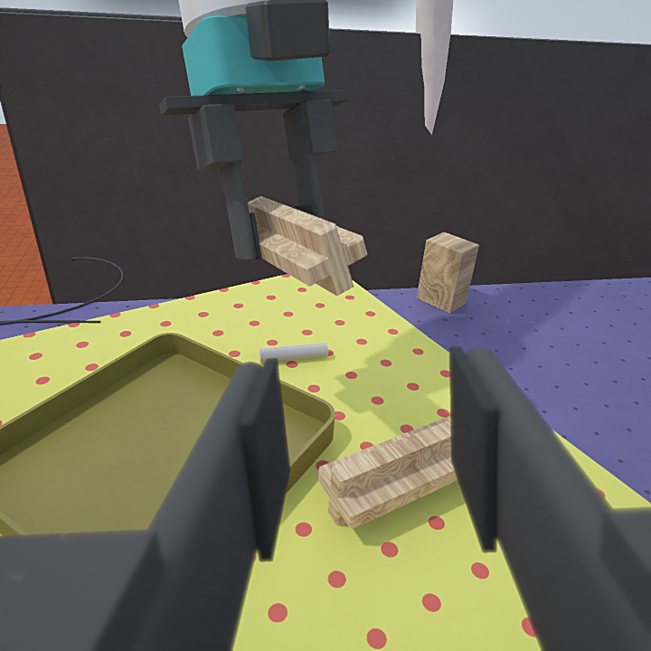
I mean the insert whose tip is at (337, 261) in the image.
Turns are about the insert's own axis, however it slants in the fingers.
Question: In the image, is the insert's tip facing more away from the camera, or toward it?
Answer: toward

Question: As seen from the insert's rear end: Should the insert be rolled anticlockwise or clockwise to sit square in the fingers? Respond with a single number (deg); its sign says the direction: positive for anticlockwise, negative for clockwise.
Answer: 17
